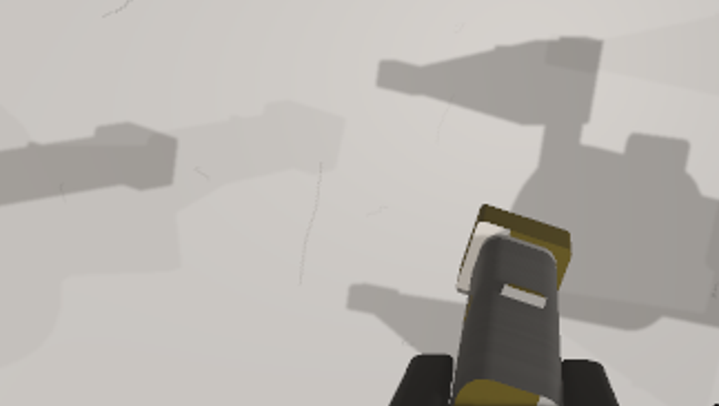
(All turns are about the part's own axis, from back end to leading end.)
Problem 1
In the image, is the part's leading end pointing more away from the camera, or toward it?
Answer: Away
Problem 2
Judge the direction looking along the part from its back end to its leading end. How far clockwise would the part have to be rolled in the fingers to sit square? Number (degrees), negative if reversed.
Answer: -17
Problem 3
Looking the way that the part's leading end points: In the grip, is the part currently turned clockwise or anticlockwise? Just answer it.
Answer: Clockwise
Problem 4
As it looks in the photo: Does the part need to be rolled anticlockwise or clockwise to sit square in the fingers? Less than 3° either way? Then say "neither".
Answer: Anticlockwise
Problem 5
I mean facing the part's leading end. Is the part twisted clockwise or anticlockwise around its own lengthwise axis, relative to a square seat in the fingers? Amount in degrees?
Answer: Anticlockwise, 17°
